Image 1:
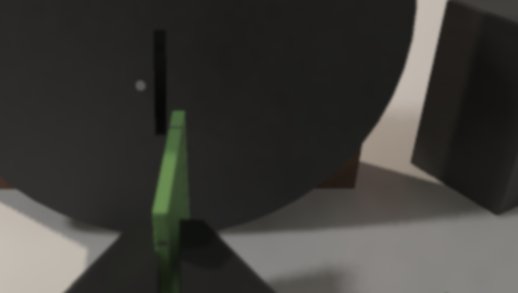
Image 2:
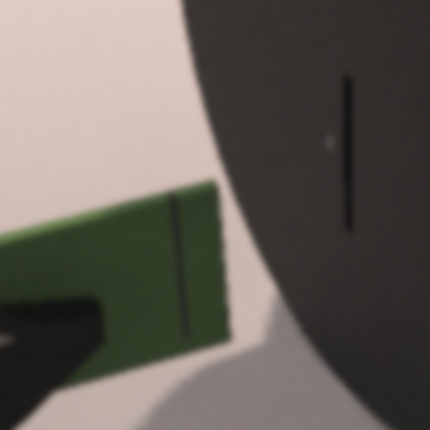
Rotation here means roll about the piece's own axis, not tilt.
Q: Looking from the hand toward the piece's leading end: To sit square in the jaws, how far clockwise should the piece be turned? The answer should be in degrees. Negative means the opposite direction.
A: 3
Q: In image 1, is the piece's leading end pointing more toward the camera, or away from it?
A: Away
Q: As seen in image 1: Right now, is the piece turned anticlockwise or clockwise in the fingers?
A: Anticlockwise
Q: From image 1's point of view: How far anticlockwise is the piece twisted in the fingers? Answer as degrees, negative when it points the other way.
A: 3
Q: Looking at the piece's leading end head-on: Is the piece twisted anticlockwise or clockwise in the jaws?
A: Clockwise
